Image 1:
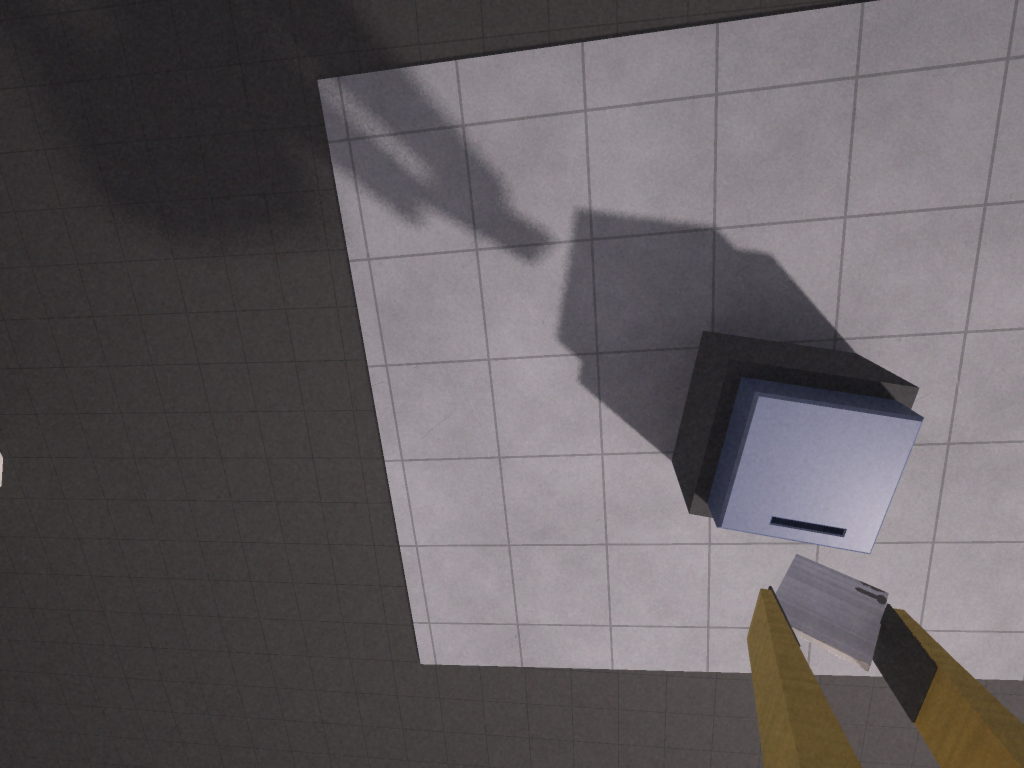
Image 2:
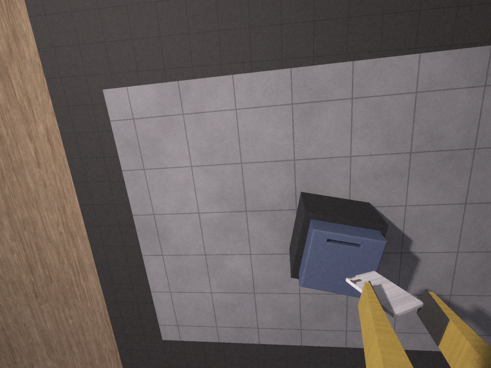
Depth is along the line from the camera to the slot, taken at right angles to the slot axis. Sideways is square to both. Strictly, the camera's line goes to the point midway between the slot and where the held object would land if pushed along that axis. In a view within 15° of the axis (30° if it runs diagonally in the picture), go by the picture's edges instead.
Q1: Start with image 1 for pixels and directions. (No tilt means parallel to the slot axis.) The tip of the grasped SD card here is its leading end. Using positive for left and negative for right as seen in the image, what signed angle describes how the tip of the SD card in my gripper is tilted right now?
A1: -26°
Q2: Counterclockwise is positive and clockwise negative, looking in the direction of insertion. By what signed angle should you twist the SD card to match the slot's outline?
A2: -2°
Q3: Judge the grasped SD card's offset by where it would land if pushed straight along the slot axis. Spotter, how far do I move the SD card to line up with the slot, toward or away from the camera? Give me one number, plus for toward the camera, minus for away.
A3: -4.7 mm
